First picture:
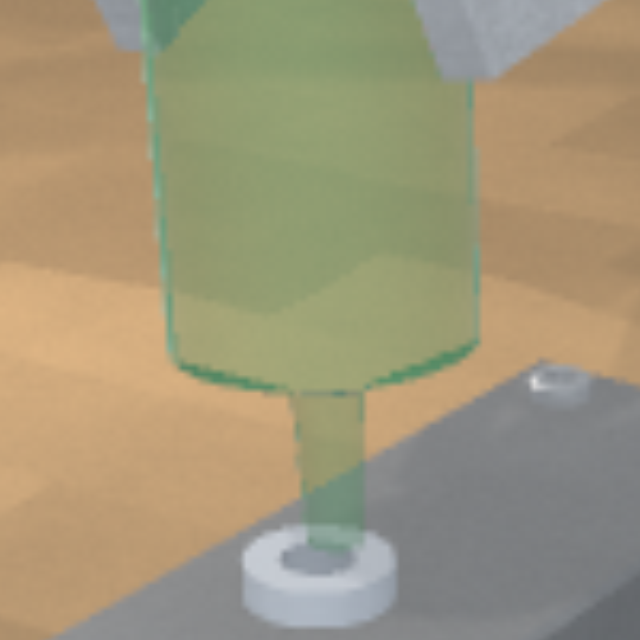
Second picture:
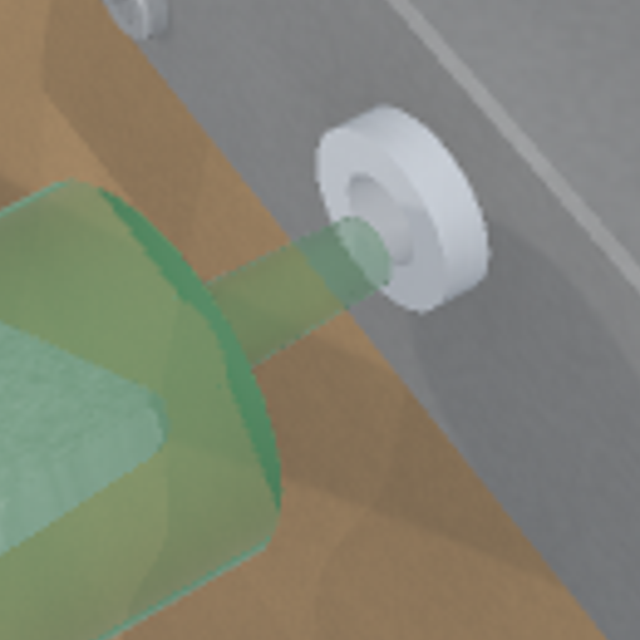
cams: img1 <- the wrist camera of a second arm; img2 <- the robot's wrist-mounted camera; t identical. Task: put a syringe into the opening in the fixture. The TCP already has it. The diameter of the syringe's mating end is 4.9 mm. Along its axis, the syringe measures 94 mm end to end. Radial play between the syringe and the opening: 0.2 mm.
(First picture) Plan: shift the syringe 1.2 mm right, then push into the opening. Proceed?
Not yet. That move goes the wrong way. Tilt the syringe's rear end 2° right and 4° to the near side, pivoting on its leading end. Move the syringe 1.2 mm left. Then slide it straight in.
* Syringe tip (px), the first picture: [336, 541]
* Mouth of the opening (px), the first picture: [318, 558]
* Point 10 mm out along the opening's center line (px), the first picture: [316, 420]
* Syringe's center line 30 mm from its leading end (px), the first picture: [310, 95]
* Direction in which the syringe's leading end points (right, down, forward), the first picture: [0.05, 0.90, 0.43]
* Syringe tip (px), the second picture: [366, 250]
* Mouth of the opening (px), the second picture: [380, 220]
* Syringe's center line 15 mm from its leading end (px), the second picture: [130, 378]
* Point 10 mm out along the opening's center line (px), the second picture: [219, 306]
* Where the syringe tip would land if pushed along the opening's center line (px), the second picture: [385, 240]
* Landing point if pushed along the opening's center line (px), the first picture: [336, 557]
